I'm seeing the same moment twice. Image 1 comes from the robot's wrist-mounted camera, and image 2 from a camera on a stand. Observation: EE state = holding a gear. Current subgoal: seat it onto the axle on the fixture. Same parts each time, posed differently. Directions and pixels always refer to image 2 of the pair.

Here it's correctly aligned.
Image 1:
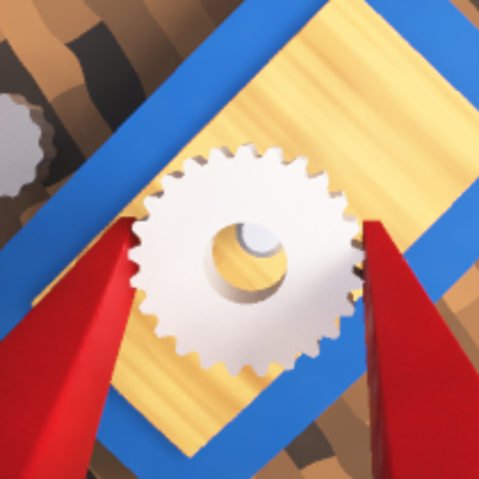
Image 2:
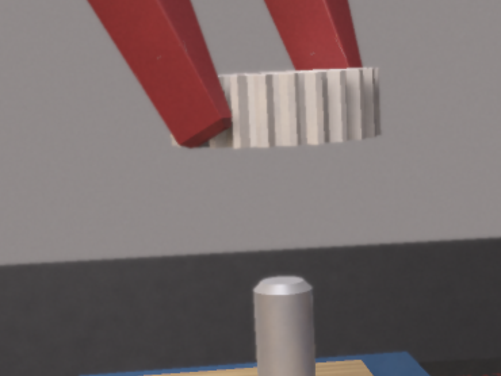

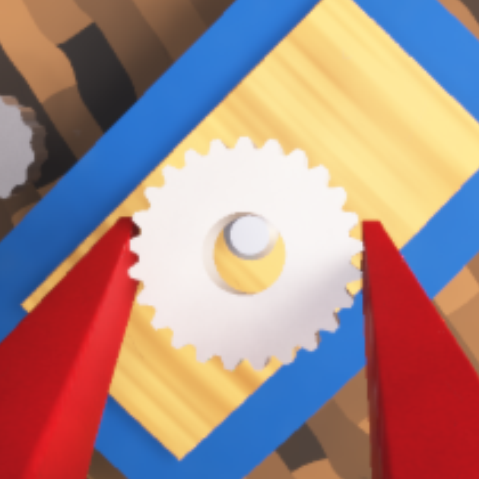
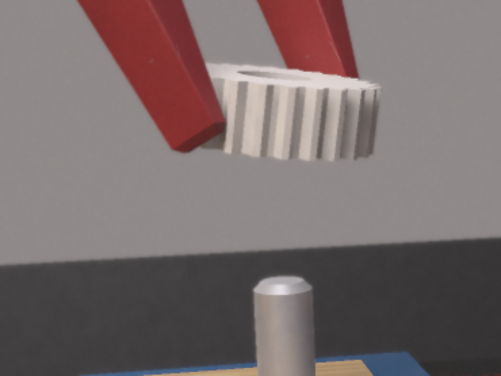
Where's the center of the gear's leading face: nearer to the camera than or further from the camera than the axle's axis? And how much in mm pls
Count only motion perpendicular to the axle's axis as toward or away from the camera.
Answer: nearer, 2.2 mm

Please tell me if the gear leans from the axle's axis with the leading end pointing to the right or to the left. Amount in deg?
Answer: left, 8.4 degrees

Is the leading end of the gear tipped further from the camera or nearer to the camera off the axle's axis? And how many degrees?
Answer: further, 4.0 degrees

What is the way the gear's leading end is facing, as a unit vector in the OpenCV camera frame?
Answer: [-0.09, 0.97, 0.21]

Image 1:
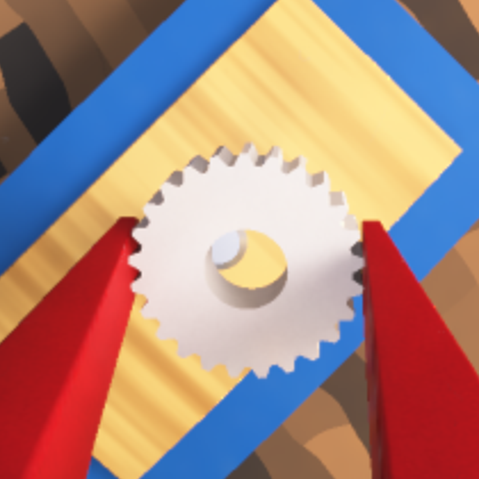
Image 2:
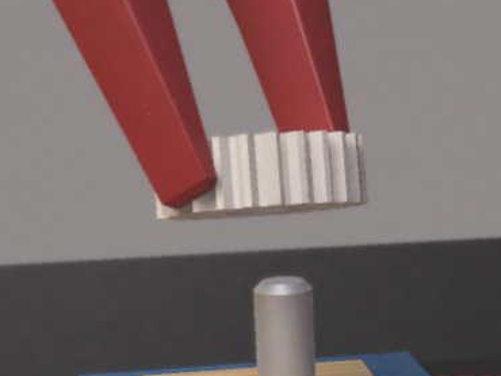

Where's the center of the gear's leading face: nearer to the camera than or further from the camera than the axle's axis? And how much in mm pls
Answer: nearer, 4.1 mm

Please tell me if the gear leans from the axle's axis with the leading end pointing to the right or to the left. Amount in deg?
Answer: right, 1.6 degrees

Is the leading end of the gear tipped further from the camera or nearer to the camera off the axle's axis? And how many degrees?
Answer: nearer, 10.6 degrees

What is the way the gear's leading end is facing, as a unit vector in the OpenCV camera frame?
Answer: [0.07, 1.00, -0.05]

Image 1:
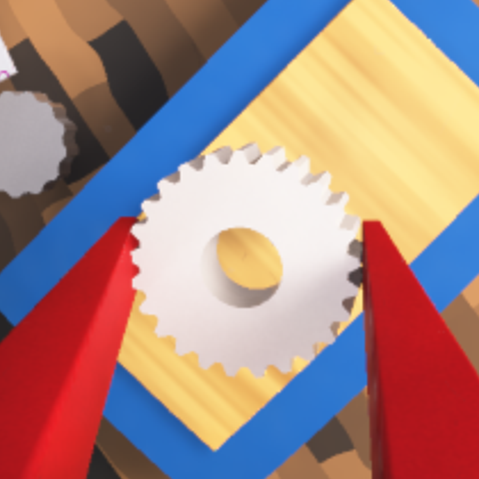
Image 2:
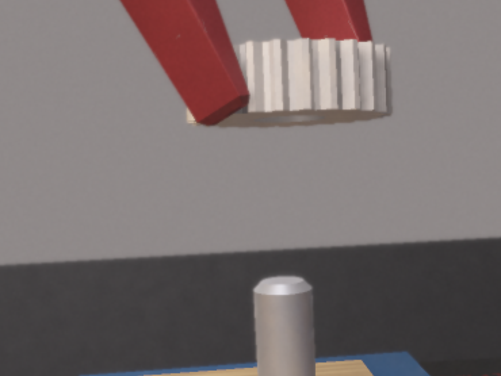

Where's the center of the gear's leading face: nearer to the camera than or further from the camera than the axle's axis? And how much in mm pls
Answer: further, 4.5 mm

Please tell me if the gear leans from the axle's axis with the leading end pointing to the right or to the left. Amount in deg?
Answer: left, 0.4 degrees

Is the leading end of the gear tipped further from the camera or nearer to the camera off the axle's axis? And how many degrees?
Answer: nearer, 7.9 degrees

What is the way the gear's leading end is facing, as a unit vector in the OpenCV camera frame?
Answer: [0.04, 1.00, 0.00]
